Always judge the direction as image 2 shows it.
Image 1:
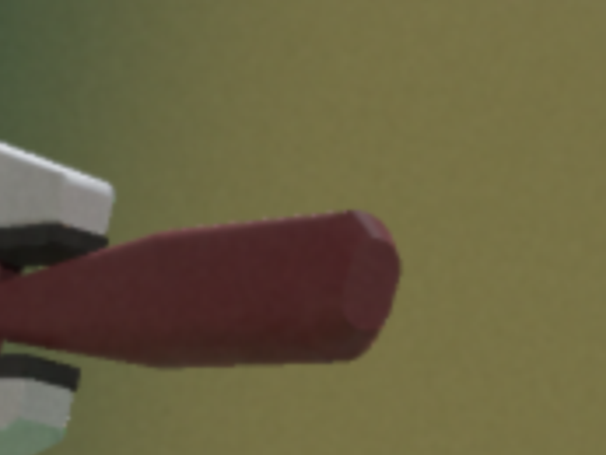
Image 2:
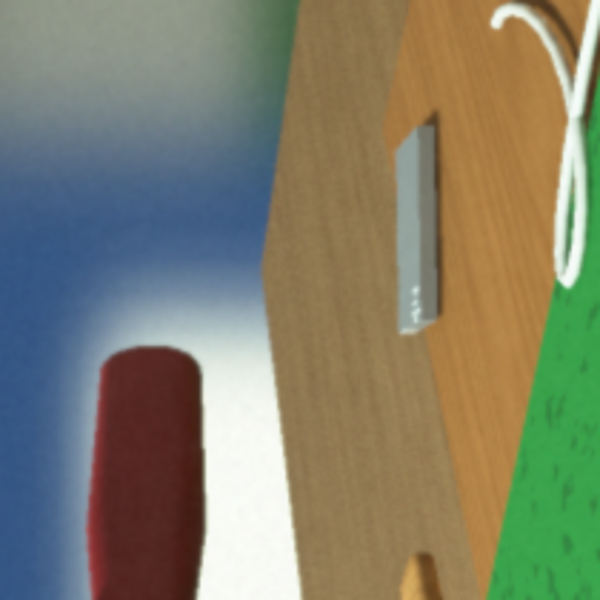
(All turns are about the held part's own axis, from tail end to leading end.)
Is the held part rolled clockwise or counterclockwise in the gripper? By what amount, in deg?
4.1 degrees counterclockwise
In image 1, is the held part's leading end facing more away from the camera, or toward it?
Toward
